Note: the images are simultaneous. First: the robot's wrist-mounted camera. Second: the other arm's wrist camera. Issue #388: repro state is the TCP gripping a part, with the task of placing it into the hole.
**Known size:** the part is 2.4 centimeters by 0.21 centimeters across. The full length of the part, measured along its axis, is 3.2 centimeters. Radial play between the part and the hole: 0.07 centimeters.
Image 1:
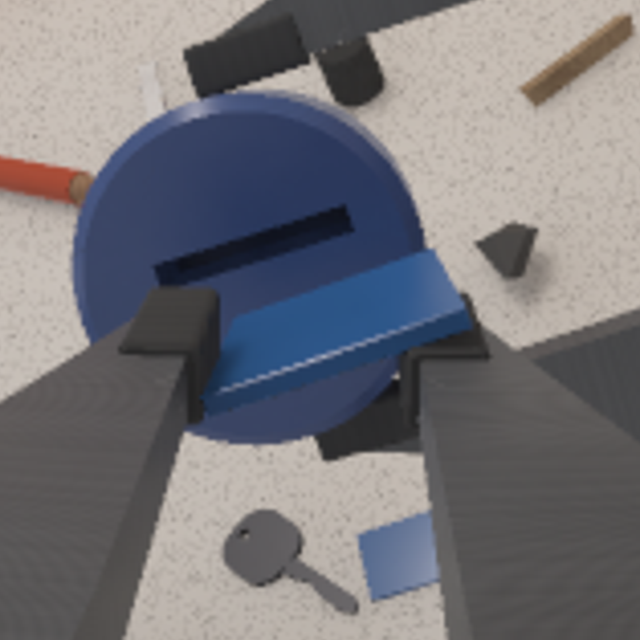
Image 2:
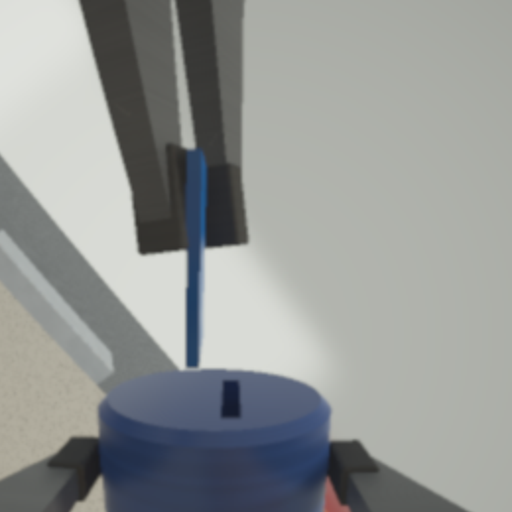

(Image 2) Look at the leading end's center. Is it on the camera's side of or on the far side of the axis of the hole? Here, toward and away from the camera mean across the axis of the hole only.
camera's side
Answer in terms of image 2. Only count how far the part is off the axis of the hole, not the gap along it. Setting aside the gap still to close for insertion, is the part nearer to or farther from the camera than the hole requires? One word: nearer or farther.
nearer
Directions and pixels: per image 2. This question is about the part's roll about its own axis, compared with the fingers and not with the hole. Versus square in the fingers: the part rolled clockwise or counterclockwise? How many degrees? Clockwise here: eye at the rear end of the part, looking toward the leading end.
counterclockwise, 21°
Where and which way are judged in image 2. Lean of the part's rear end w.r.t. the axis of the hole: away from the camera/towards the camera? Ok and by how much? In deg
towards, 2°
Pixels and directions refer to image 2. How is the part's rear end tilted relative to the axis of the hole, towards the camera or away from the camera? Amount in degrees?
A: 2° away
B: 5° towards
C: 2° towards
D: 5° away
C
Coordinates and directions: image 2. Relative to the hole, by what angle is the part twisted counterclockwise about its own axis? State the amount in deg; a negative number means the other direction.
2
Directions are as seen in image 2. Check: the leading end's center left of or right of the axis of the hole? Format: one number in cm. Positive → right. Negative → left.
-0.6
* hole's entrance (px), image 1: [252, 249]
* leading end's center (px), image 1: [336, 291]
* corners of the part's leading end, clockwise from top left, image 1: [234, 317], [433, 247], [439, 264], [241, 333]
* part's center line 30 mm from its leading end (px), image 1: [335, 358]
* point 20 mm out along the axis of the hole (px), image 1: [232, 282]
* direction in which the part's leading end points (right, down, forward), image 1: [-0.01, -0.02, 1.00]
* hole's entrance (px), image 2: [231, 396]
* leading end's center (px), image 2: [195, 349]
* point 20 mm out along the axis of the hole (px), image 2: [231, 292]
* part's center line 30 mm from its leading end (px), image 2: [197, 170]
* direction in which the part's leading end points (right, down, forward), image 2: [-0.02, 0.98, 0.21]
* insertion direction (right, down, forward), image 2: [-0.01, 0.98, 0.18]
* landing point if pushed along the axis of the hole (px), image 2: [196, 411]
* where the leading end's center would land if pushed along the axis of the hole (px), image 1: [339, 272]
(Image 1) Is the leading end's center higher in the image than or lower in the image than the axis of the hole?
lower
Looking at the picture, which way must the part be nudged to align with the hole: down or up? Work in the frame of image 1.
Up
